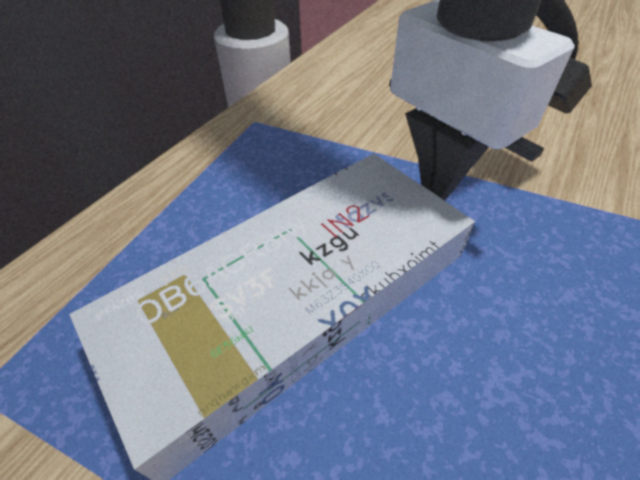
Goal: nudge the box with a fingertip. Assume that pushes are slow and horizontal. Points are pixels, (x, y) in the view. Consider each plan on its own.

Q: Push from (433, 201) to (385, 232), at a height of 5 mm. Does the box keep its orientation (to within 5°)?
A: Yes.

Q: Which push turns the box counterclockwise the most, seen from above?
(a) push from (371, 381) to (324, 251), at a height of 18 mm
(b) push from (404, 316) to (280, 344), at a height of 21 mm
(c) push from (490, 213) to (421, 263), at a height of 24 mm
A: (a)

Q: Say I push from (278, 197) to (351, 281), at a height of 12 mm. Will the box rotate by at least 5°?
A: Yes.

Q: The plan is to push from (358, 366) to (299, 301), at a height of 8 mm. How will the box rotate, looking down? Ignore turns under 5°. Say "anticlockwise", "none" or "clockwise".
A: none

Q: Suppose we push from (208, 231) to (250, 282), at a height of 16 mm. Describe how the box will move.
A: It slides, and turns counterclockwise by about 10° (seen from above).

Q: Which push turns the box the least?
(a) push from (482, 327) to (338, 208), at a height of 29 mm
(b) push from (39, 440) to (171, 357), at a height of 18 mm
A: (b)

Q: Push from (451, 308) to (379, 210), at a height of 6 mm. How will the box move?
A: It slides, and turns counterclockwise by about 30° (seen from above).

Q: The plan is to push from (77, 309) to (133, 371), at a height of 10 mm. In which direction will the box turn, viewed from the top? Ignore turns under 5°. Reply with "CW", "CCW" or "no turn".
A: CCW
